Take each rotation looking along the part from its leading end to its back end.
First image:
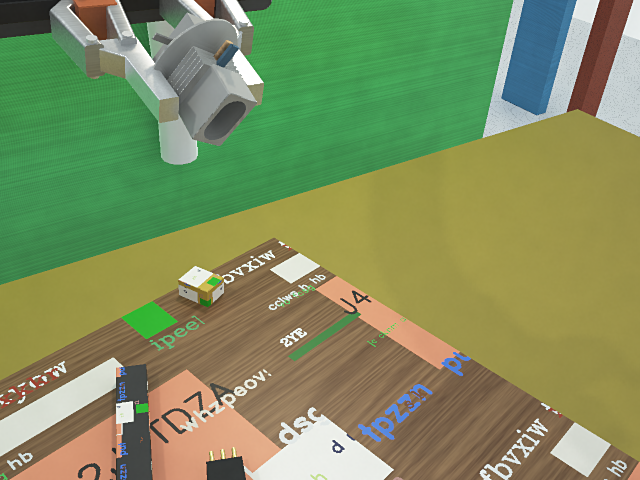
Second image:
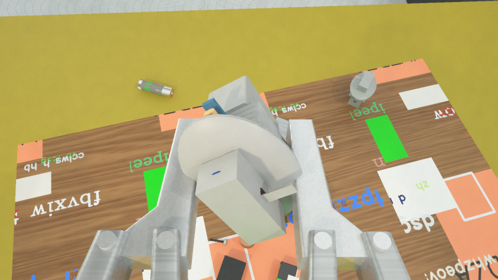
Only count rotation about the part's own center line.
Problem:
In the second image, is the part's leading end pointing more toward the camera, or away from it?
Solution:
away
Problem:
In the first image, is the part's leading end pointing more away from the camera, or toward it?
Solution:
toward
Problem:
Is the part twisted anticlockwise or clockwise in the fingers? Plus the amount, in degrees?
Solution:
clockwise, 30°
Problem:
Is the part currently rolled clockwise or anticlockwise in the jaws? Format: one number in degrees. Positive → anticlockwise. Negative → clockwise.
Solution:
-30
